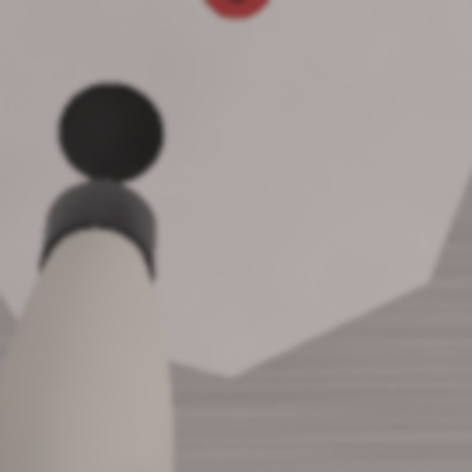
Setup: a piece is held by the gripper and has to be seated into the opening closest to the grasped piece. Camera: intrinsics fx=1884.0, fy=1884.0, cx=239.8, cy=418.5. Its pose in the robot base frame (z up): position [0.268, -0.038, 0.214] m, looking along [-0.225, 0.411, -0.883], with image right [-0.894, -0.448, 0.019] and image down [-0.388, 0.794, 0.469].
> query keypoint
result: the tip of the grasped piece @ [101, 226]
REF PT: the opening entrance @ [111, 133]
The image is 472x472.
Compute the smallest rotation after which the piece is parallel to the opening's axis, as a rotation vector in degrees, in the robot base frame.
[8, 3, 0]

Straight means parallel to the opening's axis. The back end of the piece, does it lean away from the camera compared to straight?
Yes

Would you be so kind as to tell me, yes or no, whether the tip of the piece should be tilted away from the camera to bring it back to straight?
Yes

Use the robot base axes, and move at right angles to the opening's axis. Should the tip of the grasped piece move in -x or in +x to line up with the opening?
+x

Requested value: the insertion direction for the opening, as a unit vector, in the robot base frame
[0.00, 0.00, -1.00]

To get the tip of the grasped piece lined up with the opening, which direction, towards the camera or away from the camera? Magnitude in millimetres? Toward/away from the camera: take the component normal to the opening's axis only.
towards, 2.0 mm

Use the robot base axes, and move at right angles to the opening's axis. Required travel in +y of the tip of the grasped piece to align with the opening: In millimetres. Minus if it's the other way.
-1.9

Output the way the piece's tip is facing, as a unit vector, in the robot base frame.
[0.06, -0.13, -0.99]
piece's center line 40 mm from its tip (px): [79, 447]
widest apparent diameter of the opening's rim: 108 px
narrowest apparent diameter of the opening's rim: 102 px
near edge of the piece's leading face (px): [107, 180]
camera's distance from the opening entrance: 23.0 cm
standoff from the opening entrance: 24.5 mm
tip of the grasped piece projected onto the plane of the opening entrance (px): [110, 149]
